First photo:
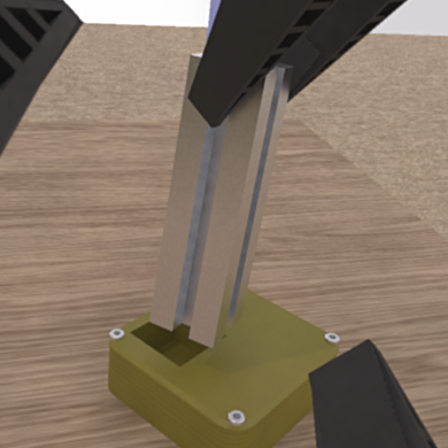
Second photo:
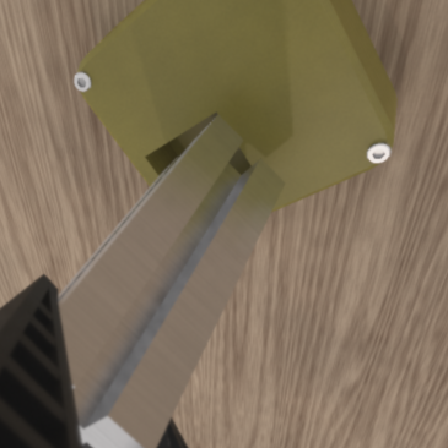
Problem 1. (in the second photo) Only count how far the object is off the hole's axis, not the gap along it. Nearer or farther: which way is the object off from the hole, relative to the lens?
Nearer
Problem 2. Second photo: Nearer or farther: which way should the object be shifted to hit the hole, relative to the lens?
Farther
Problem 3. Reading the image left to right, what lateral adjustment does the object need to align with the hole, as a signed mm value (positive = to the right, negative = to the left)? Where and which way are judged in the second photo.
-6.1 mm
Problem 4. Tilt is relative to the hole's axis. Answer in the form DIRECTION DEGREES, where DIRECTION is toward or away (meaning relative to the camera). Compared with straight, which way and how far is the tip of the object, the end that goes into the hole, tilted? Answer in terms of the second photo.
away 3
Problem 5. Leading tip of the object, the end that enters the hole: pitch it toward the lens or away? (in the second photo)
Toward the lens
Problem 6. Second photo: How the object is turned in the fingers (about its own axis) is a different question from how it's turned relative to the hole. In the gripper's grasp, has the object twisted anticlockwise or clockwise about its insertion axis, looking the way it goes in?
Anticlockwise
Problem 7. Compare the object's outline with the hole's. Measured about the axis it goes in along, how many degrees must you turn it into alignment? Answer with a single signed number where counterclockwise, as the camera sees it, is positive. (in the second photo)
-14 degrees
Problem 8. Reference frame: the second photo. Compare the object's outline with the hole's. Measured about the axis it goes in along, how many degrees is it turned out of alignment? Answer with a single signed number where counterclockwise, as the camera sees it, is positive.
+14 degrees
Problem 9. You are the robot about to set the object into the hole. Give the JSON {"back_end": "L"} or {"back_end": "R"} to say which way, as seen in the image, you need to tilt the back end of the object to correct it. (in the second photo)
{"back_end": "R"}
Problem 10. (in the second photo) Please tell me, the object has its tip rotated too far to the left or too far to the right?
Too far to the right.
